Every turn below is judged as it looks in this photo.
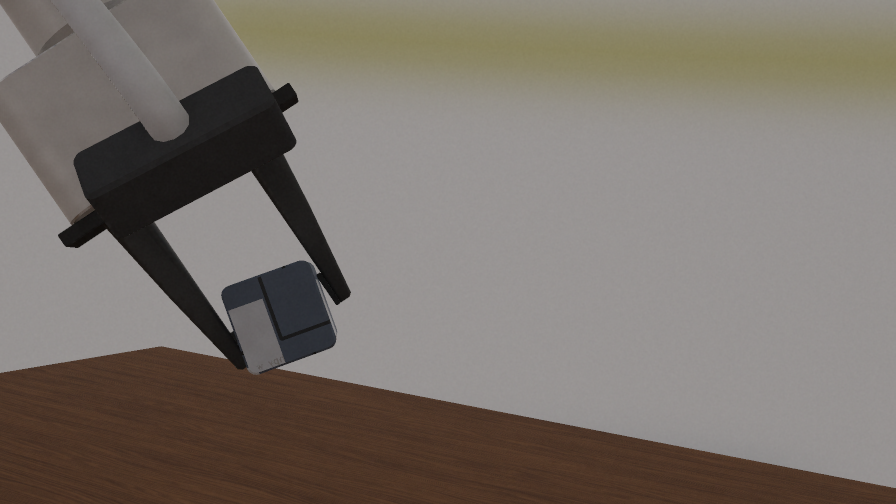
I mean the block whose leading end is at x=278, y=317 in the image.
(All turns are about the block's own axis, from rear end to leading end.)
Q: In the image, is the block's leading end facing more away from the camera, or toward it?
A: Toward
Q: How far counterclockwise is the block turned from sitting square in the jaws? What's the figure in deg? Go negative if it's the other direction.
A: -14.5
